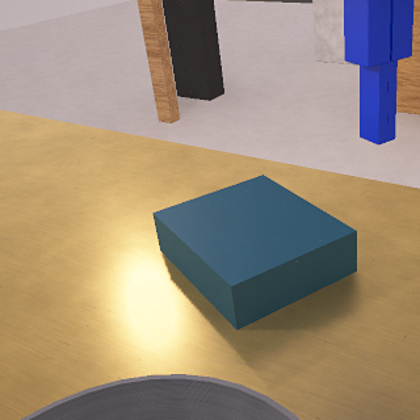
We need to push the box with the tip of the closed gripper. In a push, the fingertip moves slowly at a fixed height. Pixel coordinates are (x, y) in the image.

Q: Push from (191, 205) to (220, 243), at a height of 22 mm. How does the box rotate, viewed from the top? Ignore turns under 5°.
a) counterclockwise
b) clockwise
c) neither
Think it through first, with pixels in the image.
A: In the image, it goes mostly down.
The center of mass is at (252, 241).
The push's line passes left of the center of mass.
Pushing down, left of the center of mass, turns it counterclockwise.
Answer: a
